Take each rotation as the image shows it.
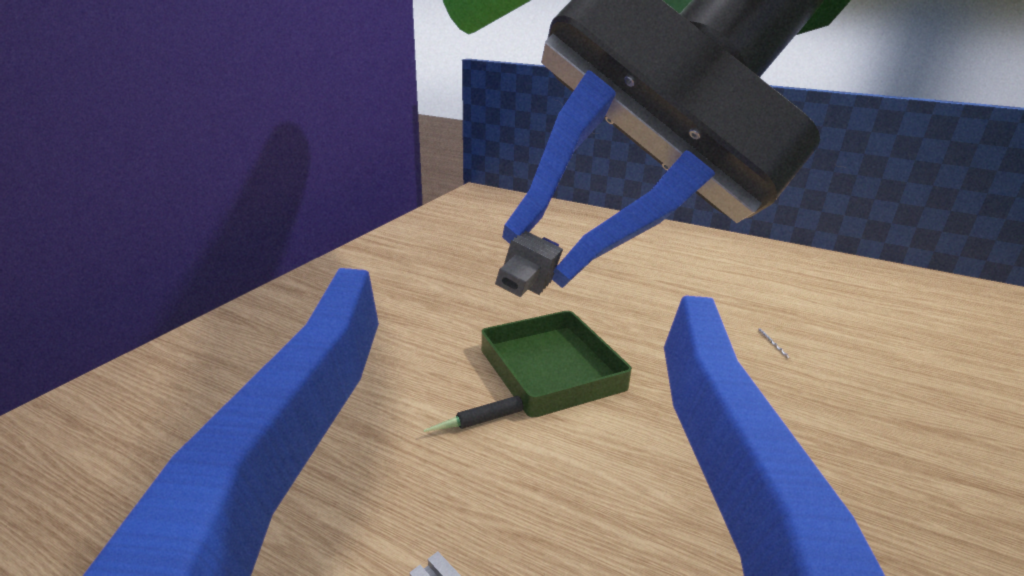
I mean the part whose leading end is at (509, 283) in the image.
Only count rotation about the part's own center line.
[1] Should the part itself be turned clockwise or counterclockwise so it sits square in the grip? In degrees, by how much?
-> Clockwise, 16°
